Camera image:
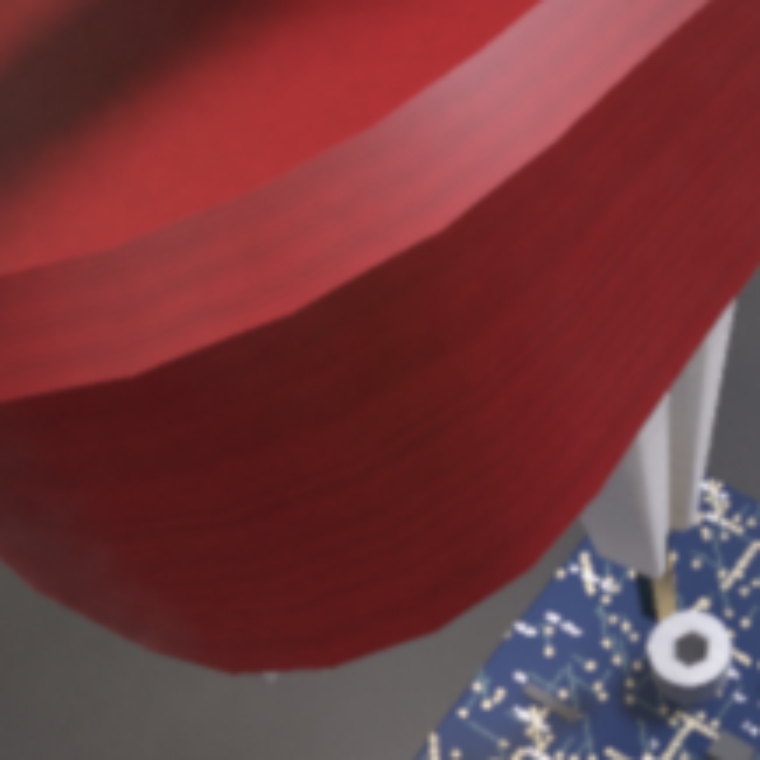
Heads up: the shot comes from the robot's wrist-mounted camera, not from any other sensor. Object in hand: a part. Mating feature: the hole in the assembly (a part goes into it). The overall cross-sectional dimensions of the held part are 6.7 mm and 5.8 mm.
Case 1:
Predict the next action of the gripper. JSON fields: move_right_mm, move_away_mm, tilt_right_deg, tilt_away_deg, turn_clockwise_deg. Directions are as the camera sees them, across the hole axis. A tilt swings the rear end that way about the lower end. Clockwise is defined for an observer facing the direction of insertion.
{"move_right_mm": 4.5, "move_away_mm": -3.3, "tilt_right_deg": 1, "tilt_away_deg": 1, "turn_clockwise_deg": 7}
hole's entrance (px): (689, 647)
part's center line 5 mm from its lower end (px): (656, 592)
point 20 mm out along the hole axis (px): (686, 592)
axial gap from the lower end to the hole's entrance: 9.9 mm
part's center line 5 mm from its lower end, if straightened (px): (657, 592)
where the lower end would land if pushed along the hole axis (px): (662, 632)
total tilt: 2°
